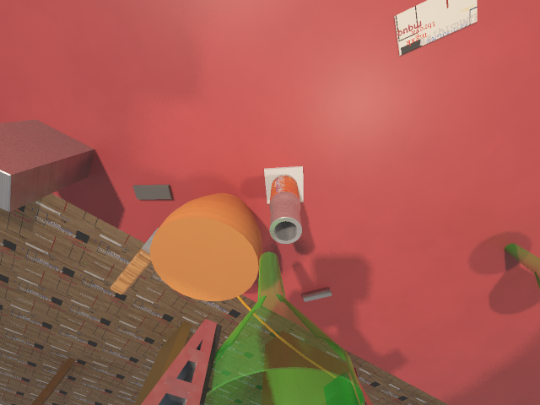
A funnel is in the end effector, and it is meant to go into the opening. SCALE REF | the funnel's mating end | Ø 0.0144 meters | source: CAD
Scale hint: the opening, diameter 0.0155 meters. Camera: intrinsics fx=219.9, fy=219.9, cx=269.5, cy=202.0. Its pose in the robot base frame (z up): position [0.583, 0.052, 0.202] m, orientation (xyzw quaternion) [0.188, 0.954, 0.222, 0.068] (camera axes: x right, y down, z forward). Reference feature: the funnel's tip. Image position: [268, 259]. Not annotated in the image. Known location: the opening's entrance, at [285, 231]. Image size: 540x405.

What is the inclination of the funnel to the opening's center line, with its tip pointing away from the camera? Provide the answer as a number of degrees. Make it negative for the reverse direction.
1
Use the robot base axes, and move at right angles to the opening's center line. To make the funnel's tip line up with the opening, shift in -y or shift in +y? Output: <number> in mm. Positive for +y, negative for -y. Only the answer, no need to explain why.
-8
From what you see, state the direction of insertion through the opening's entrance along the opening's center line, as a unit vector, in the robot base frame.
[0.00, 0.00, -1.00]
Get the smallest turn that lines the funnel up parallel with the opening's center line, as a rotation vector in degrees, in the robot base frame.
[1, 6, 0]
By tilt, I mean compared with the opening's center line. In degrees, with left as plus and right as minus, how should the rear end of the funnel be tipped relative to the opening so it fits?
+6°
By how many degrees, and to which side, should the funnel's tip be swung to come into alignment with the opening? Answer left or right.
6 degrees, right
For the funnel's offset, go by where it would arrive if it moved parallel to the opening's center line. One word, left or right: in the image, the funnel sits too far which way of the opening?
left
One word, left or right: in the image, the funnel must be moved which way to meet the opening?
right
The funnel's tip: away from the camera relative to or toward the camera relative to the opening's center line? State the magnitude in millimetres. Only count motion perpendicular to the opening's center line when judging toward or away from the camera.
13 mm away
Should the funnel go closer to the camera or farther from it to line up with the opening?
Closer
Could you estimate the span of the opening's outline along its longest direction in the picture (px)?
23
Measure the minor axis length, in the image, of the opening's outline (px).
19
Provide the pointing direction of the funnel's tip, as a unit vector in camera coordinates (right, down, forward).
[-0.06, -0.43, 0.90]
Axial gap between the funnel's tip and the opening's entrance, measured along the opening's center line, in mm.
13 mm
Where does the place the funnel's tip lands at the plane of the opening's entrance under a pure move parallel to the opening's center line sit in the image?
[269, 246]
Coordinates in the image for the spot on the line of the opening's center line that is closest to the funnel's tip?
[286, 243]
